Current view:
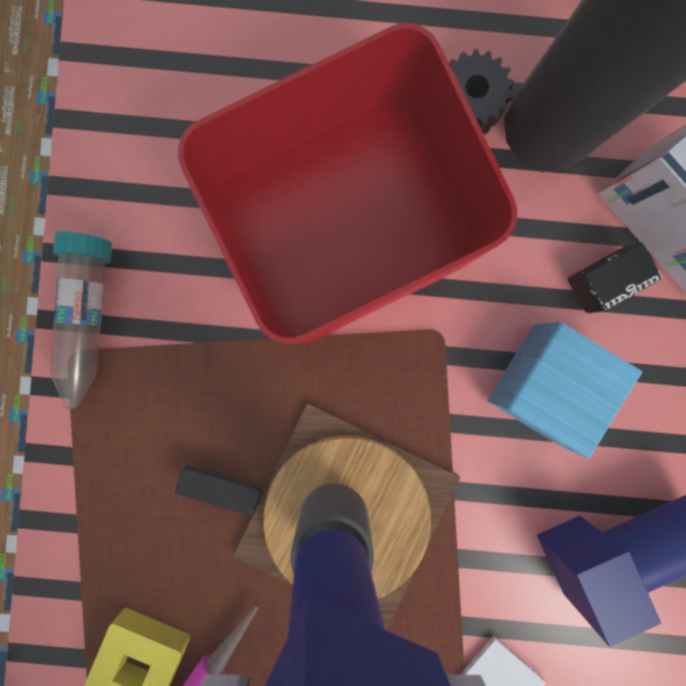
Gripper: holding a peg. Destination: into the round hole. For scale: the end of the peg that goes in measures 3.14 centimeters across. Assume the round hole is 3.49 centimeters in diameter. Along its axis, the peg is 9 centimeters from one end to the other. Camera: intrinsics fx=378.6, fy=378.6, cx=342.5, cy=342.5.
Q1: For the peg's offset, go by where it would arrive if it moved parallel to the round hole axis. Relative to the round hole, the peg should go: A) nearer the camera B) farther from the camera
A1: B
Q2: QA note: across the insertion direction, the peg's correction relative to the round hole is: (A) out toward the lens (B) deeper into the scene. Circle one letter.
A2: B
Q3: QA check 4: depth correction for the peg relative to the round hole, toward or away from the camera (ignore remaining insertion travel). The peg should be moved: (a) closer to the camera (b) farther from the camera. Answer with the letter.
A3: b
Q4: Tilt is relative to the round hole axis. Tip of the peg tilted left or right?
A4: Left
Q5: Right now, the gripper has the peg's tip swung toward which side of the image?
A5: Left
